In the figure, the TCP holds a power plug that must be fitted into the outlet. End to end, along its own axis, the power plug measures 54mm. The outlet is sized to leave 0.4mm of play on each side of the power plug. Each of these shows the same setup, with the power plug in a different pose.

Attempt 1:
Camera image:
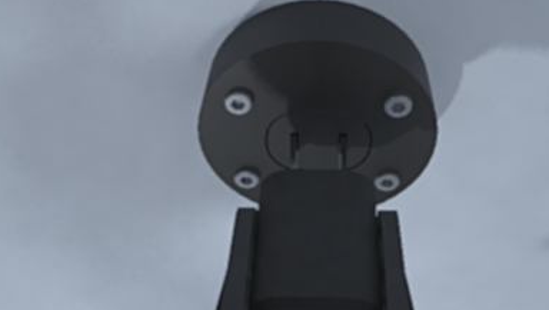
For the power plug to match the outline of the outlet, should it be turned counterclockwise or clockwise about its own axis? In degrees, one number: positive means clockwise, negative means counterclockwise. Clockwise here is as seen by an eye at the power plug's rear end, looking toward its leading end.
0
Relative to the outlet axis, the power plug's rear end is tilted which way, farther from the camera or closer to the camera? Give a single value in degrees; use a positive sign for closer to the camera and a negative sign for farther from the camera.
0
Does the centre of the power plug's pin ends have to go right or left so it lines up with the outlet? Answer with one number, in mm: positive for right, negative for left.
0.0
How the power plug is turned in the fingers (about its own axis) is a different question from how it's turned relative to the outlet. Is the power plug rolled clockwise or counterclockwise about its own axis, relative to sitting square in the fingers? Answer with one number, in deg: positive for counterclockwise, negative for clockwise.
0
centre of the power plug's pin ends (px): (318, 143)
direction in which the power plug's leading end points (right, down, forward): [0.02, -0.76, 0.65]

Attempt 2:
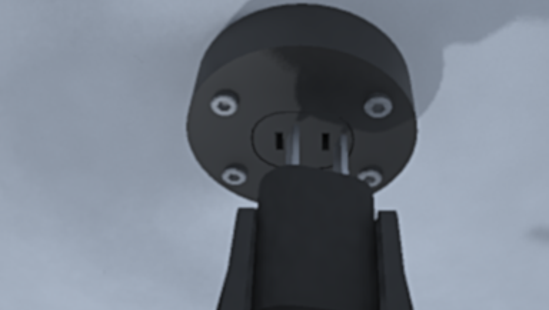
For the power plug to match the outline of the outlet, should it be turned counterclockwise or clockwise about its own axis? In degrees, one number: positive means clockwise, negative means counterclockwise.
-18
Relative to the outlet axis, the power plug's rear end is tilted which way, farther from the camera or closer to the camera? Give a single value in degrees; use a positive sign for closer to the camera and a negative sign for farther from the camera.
-5
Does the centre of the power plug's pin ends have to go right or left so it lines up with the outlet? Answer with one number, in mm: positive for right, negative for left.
-3.7
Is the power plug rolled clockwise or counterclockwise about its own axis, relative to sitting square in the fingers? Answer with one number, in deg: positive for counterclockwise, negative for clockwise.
-18
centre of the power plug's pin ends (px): (316, 136)
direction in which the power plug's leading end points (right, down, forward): [0.00, -0.83, 0.56]
